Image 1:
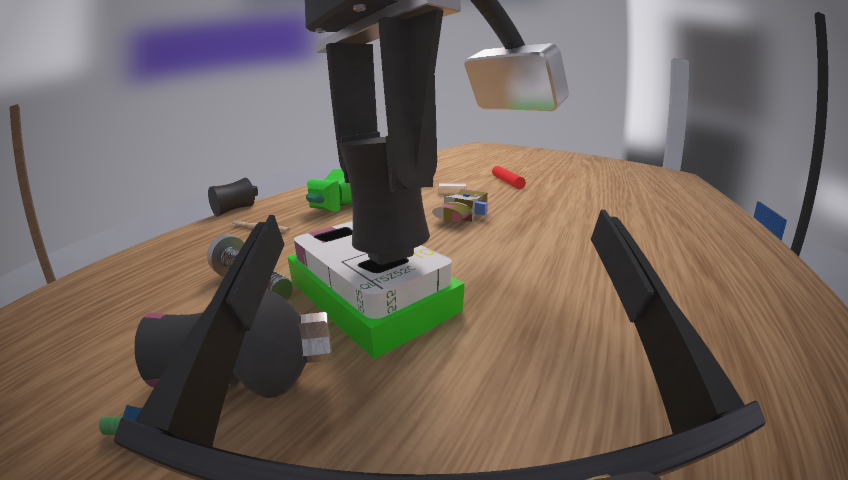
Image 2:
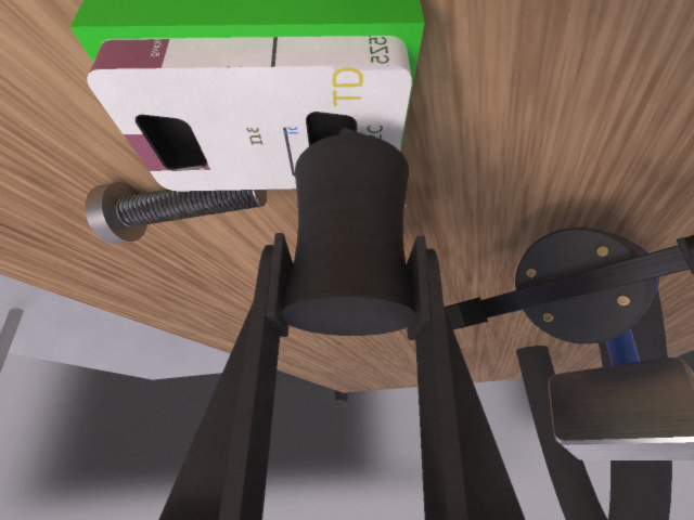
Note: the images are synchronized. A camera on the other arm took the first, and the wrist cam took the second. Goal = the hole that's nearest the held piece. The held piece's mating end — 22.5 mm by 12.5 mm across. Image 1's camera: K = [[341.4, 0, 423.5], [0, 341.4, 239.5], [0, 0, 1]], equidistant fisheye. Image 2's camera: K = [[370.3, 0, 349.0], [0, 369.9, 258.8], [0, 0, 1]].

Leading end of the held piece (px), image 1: (392, 256)
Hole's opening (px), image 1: (384, 262)
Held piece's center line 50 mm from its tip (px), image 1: (383, 156)
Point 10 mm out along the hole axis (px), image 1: (383, 244)
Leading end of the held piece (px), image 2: (352, 153)
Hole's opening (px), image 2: (332, 142)
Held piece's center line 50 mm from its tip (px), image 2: (348, 292)
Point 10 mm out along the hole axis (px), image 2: (332, 164)
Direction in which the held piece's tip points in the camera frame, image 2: [0.02, -0.91, 0.42]
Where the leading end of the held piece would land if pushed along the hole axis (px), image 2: (351, 141)
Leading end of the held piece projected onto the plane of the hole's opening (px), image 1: (393, 266)

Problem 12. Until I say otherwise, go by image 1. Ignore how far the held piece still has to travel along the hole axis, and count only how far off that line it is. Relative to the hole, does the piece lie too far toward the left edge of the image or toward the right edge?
It lies too far toward the right edge.

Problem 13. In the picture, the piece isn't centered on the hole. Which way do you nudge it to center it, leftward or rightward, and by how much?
Leftward, 4 mm

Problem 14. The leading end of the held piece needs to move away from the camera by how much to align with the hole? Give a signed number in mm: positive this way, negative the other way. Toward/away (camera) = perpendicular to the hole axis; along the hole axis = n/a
5

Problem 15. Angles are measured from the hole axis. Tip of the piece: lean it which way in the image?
Left

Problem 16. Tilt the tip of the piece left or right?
Left

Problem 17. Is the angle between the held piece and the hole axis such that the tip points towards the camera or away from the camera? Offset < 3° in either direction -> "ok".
ok

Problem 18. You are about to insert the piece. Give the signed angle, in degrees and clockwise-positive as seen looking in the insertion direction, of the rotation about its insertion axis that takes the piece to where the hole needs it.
-12°
